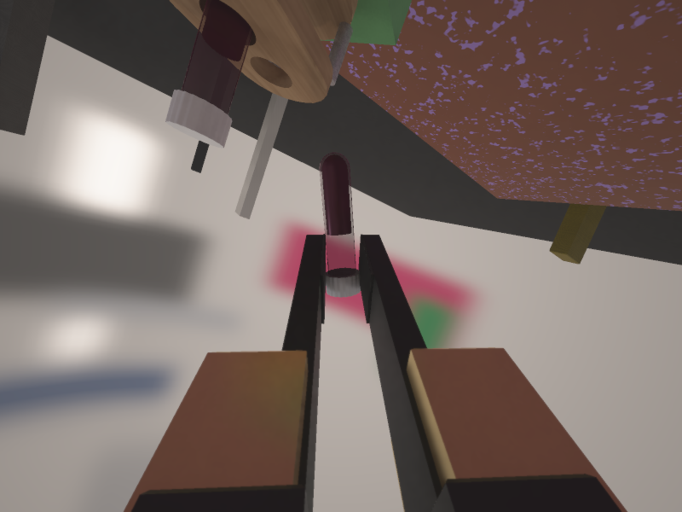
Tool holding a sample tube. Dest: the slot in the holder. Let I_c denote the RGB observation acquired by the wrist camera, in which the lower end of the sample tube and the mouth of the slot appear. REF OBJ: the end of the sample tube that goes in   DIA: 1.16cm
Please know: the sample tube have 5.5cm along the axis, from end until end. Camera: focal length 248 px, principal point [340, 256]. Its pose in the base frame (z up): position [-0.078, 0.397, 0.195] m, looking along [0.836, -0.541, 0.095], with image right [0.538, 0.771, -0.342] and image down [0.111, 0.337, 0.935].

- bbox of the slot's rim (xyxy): [250, 56, 292, 87]
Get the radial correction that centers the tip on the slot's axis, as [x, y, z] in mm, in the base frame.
[-21.1, -18.7, 0.0]
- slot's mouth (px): [271, 73]
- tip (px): [333, 152]
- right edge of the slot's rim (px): [292, 84]
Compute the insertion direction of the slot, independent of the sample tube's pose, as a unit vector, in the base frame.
[0.00, 0.00, -1.00]
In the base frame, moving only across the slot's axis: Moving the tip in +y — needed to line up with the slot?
no
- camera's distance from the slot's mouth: 10.6 cm
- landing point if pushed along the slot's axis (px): [347, 112]
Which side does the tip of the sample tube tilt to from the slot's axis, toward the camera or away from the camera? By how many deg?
0°
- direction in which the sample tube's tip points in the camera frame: [-0.07, -0.97, -0.22]
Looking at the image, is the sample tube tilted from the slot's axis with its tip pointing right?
no
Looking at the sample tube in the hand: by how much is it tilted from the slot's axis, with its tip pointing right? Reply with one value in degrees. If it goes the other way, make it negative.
-25
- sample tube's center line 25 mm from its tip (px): [338, 220]
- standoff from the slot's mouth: 15 mm
